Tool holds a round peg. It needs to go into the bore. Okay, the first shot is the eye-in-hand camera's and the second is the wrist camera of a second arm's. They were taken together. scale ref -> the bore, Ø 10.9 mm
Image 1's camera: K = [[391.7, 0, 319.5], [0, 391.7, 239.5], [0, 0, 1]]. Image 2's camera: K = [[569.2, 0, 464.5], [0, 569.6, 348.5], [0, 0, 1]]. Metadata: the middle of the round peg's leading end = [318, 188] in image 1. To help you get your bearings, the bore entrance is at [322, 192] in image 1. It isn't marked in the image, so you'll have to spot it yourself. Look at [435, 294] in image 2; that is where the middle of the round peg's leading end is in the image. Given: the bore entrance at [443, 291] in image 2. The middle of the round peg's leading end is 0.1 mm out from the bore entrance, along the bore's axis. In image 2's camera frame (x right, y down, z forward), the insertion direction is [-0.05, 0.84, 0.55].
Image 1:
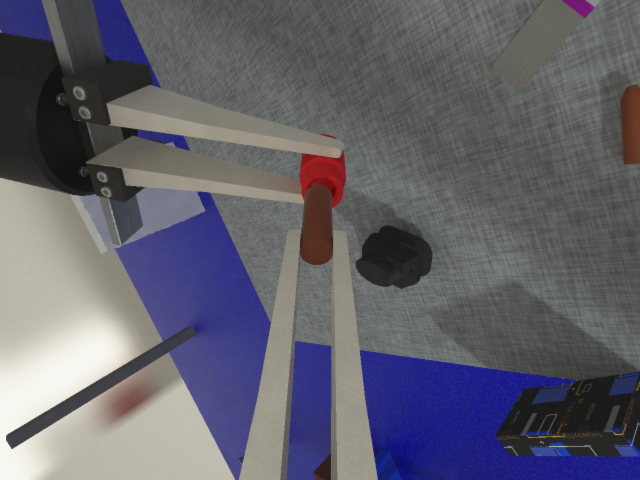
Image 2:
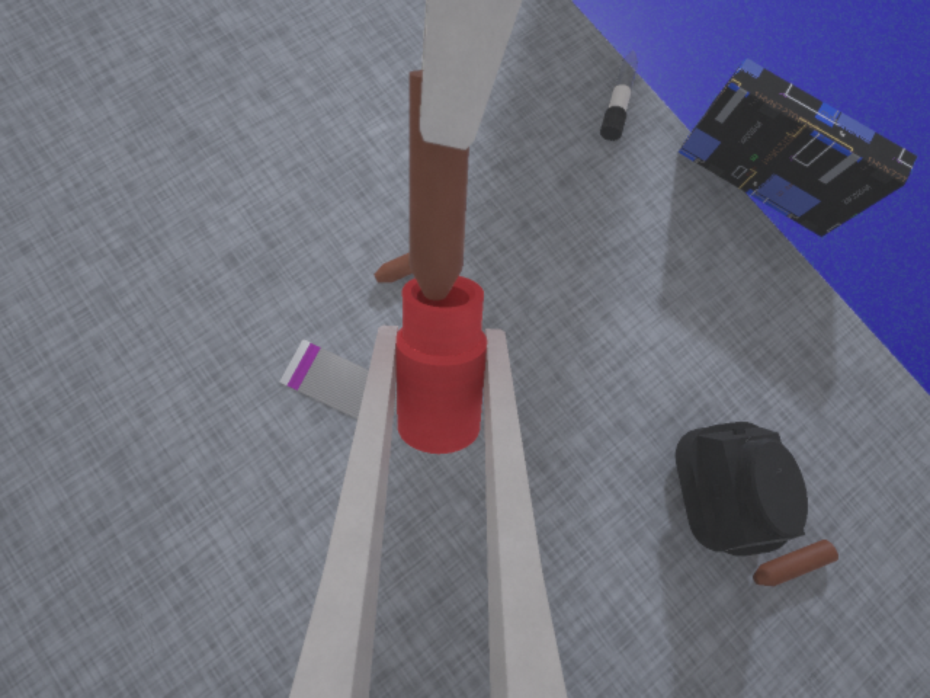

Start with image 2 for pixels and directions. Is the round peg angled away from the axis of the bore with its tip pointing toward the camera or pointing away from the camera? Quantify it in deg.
0°
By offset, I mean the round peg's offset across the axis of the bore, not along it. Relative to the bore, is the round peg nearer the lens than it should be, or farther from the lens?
Nearer
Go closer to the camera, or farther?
Farther.
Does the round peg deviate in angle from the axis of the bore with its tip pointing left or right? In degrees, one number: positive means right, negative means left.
0
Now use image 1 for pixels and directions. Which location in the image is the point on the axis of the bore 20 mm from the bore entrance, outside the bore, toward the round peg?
[322, 220]
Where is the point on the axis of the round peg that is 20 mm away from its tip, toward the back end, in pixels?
[317, 216]
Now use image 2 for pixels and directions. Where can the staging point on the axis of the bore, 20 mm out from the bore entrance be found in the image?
[446, 196]
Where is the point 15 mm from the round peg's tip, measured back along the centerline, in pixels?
[437, 224]
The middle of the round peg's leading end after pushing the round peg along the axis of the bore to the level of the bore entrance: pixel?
[435, 295]
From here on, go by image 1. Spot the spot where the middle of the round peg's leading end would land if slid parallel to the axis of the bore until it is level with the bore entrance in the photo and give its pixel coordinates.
[318, 188]
